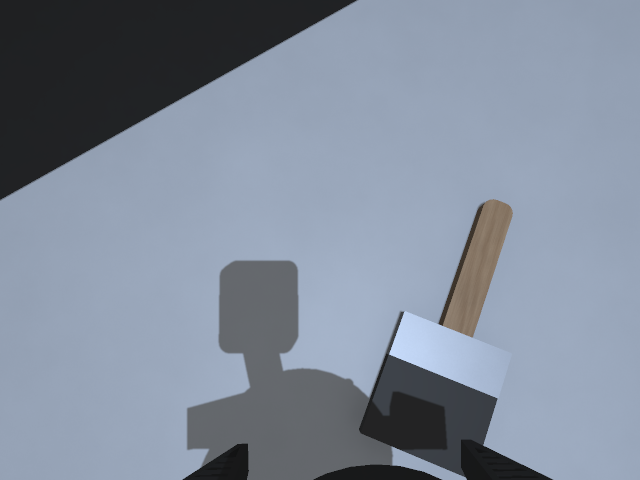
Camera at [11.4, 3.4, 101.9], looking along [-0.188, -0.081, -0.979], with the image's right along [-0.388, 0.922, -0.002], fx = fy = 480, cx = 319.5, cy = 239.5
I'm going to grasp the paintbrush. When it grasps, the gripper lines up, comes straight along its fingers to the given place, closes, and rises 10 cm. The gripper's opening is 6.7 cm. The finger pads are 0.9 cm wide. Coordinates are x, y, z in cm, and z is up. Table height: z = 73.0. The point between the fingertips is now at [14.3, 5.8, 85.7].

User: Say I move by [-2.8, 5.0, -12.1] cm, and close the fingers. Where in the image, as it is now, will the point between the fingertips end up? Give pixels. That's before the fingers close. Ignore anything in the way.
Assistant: [441, 393]

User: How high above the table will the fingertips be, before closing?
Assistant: 0.7 cm

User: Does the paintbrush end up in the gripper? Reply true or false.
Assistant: false
